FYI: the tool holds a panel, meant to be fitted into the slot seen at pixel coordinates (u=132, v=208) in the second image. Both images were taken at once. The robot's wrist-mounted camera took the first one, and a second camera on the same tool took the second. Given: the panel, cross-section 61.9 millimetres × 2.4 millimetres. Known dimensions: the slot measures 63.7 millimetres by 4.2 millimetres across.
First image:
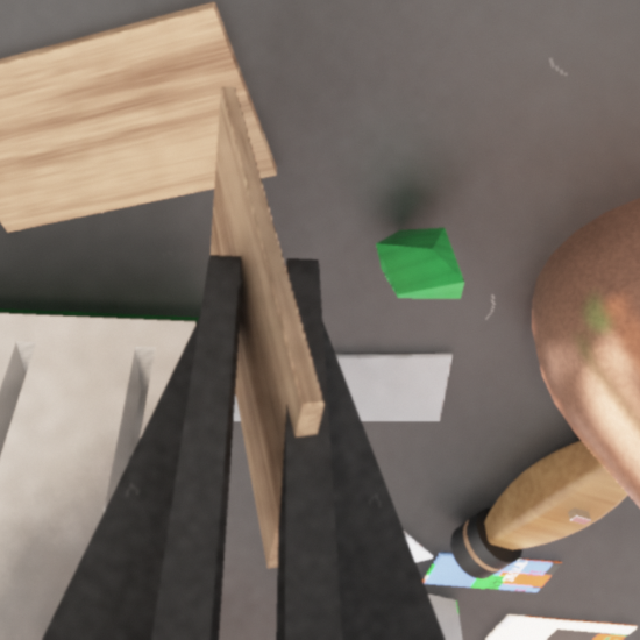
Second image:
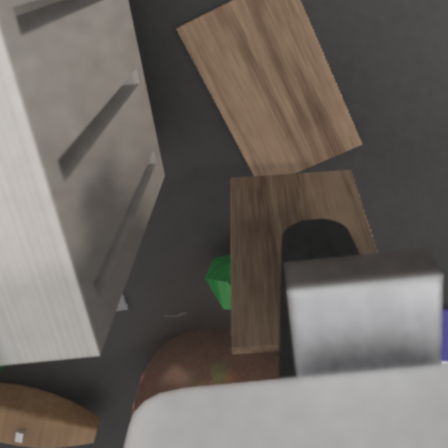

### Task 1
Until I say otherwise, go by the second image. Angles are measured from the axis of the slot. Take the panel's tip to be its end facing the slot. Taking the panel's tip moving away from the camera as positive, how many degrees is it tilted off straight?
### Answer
-2.9°
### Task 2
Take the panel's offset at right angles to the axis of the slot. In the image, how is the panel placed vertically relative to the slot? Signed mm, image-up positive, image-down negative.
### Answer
-13.3 mm
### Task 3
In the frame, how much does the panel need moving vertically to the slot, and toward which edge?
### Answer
13.3 mm, toward the top edge
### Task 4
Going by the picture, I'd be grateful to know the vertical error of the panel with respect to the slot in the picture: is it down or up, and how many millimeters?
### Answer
Down, 13.3 mm
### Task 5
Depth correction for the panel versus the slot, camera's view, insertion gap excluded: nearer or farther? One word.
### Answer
nearer
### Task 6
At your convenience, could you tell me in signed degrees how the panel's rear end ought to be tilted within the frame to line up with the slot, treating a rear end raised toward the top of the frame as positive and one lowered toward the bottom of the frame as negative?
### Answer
+2.3°
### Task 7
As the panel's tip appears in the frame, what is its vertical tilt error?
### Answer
Tip tilted up
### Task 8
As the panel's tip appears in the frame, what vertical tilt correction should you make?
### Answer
Tip tilted down
